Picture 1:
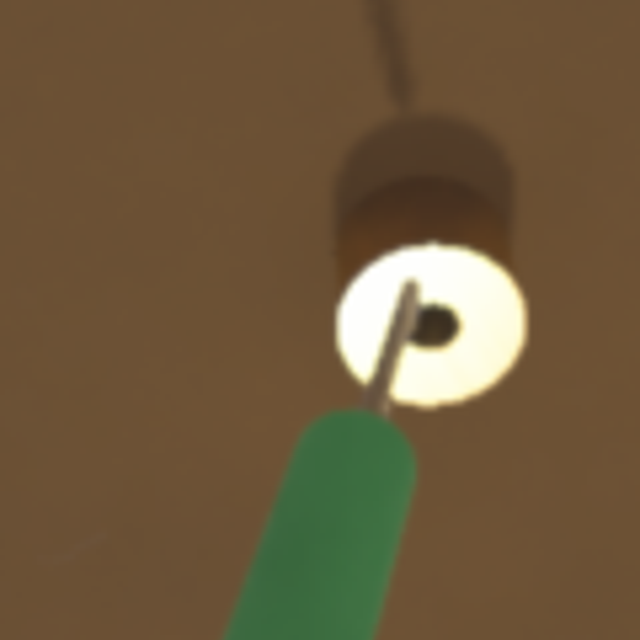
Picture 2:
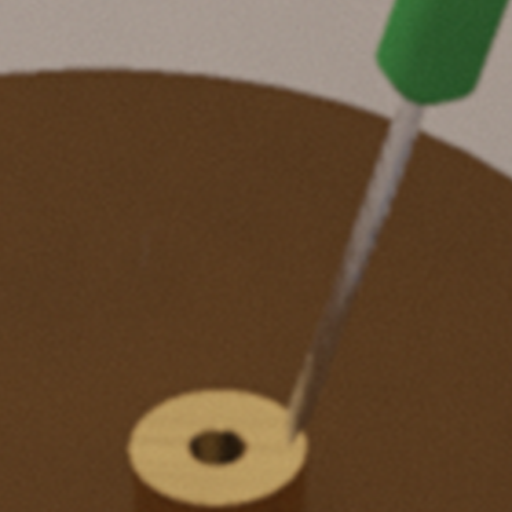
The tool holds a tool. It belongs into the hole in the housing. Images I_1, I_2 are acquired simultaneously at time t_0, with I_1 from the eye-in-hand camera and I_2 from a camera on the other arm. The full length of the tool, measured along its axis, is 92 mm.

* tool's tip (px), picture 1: (415, 275)
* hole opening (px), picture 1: (431, 326)
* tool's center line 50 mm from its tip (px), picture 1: (321, 569)
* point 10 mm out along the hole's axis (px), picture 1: (441, 405)
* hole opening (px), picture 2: (217, 446)
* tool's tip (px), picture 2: (288, 445)
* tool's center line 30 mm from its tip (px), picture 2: (403, 130)
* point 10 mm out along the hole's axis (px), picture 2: (215, 344)
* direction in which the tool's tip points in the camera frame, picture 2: [-0.26, 0.71, 0.65]
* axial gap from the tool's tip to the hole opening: 1.8 mm
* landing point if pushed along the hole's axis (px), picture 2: (288, 463)
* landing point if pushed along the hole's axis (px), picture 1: (413, 262)
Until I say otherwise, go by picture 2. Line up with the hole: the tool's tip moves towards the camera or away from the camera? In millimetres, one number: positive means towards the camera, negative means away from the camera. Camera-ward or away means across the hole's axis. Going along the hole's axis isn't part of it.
-2.2
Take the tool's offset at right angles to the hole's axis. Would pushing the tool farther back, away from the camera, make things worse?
No
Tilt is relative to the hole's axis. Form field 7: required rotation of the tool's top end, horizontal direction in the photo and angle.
Left, 16°
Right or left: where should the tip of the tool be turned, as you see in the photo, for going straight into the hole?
right
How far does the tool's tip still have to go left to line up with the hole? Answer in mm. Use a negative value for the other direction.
5.3
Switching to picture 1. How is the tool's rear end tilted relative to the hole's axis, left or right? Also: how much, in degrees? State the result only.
left, 8°
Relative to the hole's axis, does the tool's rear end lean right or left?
left
